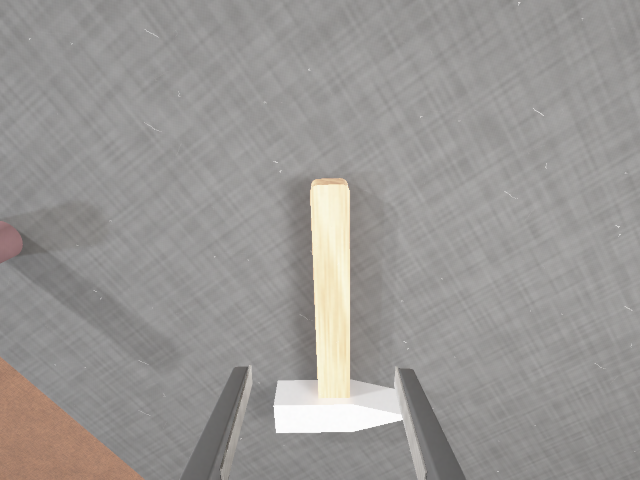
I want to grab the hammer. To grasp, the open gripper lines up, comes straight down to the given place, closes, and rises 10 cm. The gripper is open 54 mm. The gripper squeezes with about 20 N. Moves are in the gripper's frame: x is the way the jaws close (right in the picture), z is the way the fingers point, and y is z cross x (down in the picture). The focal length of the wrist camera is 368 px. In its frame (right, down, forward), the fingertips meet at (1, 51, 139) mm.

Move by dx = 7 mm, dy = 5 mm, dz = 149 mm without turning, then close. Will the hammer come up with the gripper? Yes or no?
No

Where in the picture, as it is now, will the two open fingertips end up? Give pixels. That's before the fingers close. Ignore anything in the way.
(297, 245) and (367, 246)
